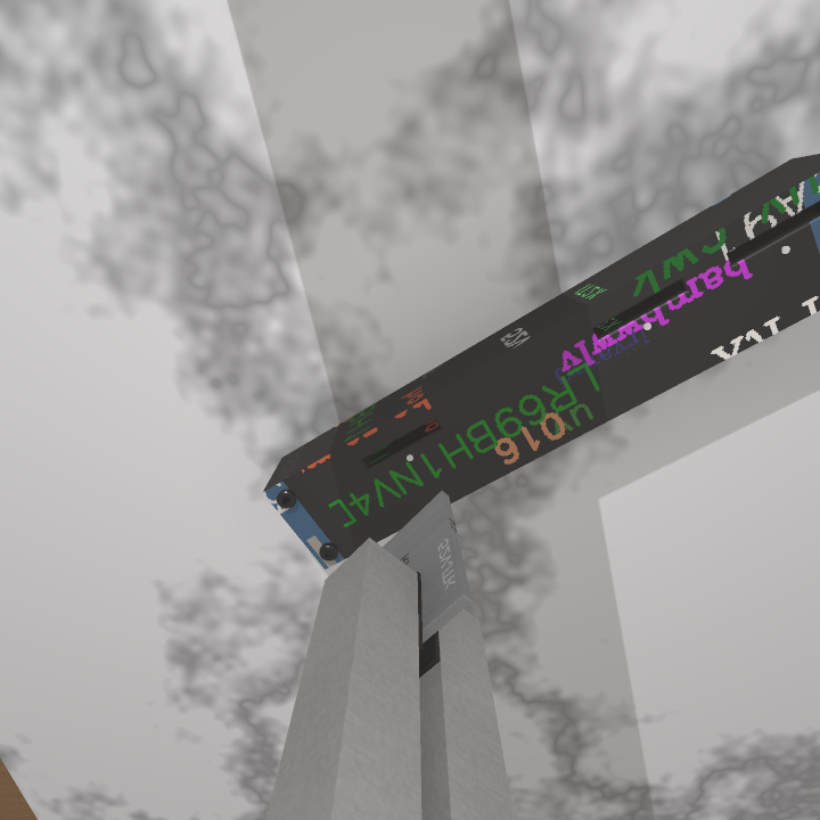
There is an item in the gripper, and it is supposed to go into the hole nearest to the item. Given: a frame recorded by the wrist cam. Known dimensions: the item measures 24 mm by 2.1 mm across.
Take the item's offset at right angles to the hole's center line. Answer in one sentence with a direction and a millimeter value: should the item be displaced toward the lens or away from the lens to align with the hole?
It should be displaced 2.5 mm toward the lens.

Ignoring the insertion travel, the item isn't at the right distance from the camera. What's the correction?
Bring it closer to the camera.

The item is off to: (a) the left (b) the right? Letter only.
b

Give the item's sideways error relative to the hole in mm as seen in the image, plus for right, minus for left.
+2.4 mm

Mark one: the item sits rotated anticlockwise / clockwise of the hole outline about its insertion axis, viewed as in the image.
anticlockwise

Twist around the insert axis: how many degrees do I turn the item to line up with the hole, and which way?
16°, clockwise

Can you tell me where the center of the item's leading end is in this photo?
[408, 527]

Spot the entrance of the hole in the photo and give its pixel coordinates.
[401, 444]

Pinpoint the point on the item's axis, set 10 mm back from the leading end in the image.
[410, 556]

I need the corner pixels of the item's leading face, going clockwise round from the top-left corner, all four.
[369, 559], [441, 489], [448, 495], [376, 563]

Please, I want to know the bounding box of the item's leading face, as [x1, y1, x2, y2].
[369, 489, 448, 563]

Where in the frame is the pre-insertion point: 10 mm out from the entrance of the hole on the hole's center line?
[400, 459]

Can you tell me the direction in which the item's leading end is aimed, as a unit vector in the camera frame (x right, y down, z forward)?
[-0.04, -0.36, 0.93]

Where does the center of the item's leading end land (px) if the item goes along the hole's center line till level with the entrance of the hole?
[409, 452]

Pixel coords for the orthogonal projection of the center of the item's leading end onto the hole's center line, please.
[397, 518]

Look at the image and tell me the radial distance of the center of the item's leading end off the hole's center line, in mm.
3.5 mm
